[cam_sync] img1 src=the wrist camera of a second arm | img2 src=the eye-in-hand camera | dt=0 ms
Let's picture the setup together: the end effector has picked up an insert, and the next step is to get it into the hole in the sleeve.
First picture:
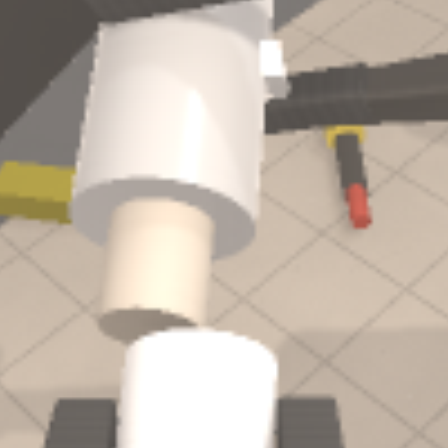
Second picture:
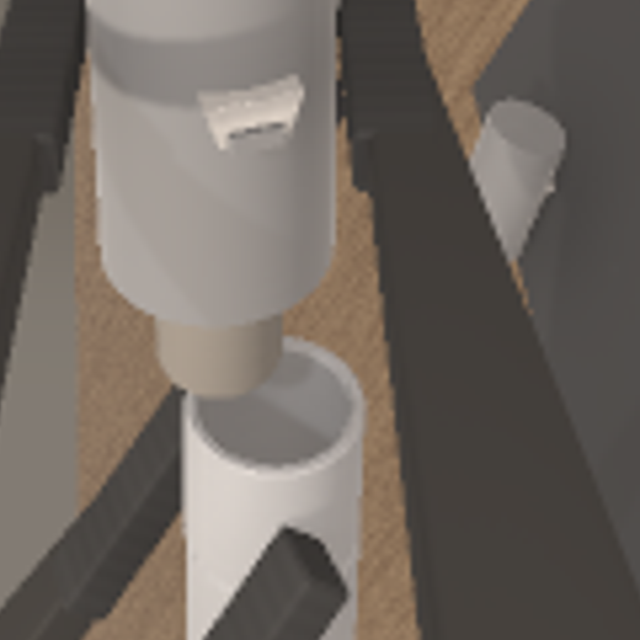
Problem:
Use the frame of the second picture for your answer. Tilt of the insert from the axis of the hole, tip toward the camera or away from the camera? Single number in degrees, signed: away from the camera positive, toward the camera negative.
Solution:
2
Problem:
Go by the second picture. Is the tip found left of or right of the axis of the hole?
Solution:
Left
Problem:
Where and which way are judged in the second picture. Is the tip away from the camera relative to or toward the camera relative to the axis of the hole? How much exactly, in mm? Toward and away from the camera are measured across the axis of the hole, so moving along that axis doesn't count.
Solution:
6 mm away
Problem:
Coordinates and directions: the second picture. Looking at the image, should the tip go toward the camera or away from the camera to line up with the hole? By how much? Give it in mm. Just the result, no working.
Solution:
6 mm toward
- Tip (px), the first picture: (149, 328)
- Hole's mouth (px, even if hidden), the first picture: (201, 359)
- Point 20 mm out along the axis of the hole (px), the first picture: (210, 239)
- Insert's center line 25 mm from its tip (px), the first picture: (167, 180)
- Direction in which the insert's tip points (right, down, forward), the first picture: [-0.08, 0.85, -0.52]
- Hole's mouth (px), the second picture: (274, 400)
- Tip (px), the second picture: (220, 349)
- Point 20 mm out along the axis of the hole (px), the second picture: (277, 266)
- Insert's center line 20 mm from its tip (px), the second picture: (217, 220)
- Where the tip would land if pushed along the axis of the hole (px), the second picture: (220, 365)
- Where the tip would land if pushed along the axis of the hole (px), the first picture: (147, 344)
